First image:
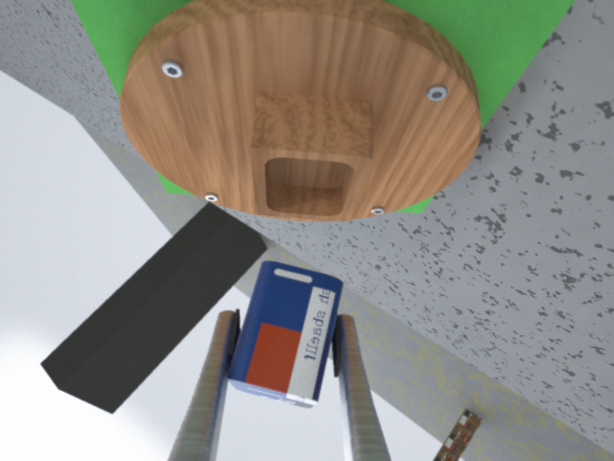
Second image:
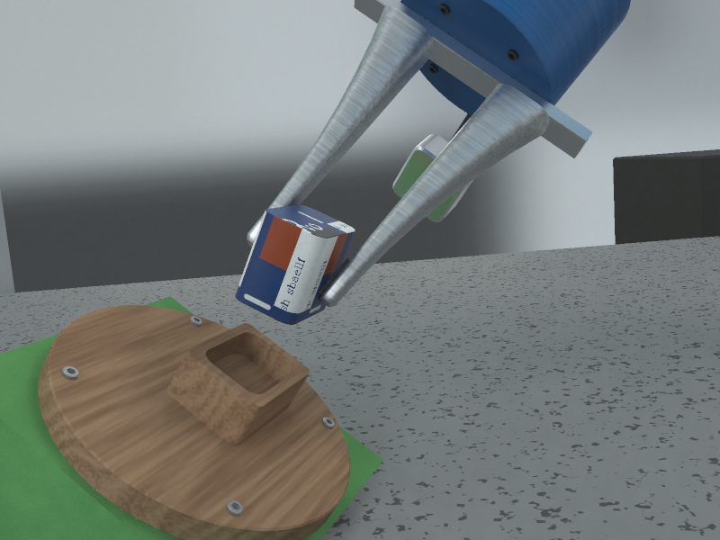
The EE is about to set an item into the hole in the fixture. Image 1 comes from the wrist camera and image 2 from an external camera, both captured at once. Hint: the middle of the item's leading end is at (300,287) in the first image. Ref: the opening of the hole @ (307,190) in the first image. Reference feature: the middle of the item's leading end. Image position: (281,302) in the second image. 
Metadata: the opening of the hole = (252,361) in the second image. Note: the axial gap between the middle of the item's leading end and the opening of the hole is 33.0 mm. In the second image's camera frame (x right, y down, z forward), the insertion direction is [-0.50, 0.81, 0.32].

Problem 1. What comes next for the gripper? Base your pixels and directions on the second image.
Swing the item's tail end 9° right and 5° closer to the camera, pivoting on its leading end. Shift the item 2.0 mm right and 7.4 mm farther from the camera. Then slide it straight in.
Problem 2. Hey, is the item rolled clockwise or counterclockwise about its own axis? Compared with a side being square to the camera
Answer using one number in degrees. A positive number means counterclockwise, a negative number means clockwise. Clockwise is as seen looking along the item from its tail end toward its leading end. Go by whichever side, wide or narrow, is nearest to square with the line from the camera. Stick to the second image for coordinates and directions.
-19
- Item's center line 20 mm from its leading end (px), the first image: (285,344)
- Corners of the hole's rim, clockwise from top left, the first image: (263,155), (358,163), (340,217), (266,211)
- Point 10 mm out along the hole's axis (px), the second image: (263,342)
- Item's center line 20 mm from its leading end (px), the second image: (298,257)
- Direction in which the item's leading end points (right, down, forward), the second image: [-0.36, 0.90, 0.25]
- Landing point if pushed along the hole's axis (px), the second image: (244,366)
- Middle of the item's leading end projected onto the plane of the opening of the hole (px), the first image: (306,199)
